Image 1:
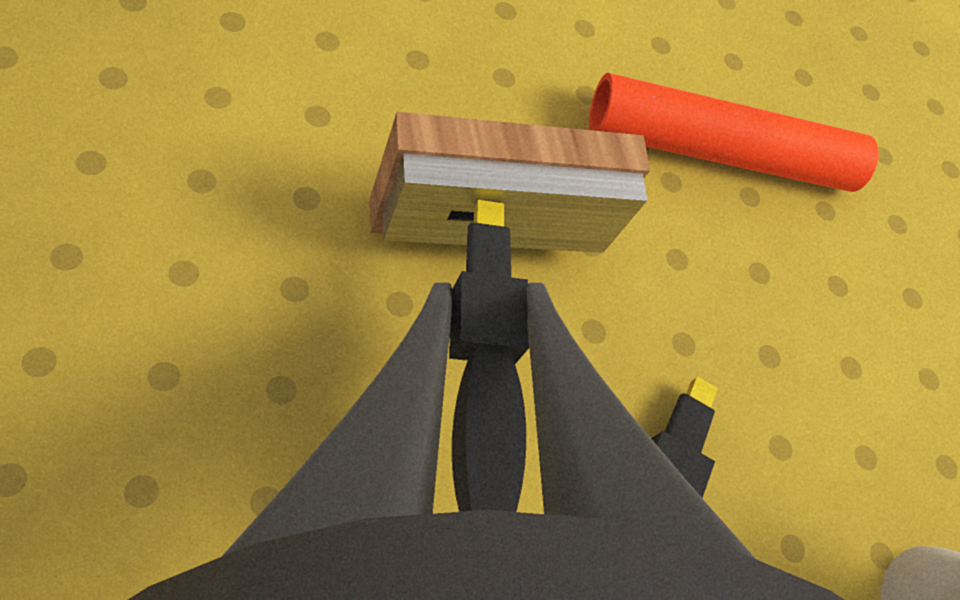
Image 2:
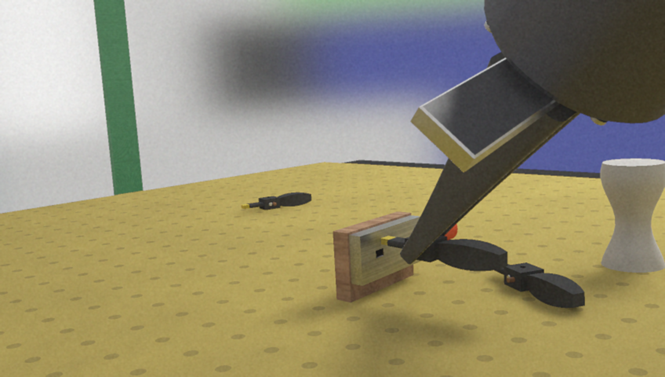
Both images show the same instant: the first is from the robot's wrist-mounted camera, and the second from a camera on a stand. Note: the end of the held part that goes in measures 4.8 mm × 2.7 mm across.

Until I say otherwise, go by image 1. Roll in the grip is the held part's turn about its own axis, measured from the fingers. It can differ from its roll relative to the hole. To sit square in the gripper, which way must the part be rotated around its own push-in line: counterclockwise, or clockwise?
It must be rotated counterclockwise, by 15 degrees.
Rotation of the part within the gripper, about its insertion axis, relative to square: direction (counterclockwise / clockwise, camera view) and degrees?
clockwise, 15°
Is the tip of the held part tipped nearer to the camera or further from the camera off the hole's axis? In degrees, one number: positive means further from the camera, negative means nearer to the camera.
+1
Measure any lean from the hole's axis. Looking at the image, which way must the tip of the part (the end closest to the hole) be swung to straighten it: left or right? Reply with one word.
left
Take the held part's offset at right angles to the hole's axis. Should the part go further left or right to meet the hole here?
left
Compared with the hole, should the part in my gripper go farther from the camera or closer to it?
It should go farther from the camera.
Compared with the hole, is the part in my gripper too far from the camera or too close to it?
It's too close to the camera.
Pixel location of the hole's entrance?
(463, 216)
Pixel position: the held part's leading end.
(488, 205)
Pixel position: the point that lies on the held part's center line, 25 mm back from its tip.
(488, 334)
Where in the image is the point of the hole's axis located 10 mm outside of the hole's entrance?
(467, 265)
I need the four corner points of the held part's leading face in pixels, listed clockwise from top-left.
(477, 199), (503, 203), (499, 210), (474, 207)
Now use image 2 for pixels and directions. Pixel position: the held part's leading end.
(384, 240)
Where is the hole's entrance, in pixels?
(379, 253)
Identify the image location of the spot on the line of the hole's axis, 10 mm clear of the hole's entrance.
(399, 255)
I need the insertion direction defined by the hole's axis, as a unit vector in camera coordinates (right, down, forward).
[-0.76, -0.05, 0.65]
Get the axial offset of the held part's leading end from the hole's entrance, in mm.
0.4
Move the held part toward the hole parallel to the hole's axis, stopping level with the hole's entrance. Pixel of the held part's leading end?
(383, 239)
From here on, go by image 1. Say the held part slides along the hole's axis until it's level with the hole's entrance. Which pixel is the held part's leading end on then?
(488, 203)
